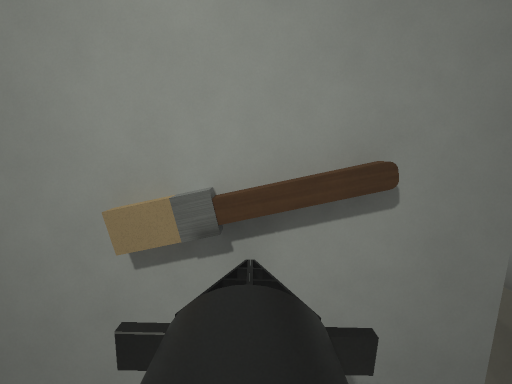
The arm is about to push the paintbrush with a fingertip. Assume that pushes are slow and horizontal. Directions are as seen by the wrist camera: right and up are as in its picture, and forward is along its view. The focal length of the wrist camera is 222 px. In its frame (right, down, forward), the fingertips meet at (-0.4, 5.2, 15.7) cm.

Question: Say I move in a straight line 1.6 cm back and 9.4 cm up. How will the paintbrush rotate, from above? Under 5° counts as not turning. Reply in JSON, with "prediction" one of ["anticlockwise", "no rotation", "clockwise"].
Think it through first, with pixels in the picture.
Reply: The push goes from (250, 265) to (249, 125).
In the picture, it goes mostly up.
The center of mass is at (234, 206).
The push's line passes right of the center of mass.
Pushing up, right of the center of mass, turns it counterclockwise.
Answer: {"prediction": "anticlockwise"}
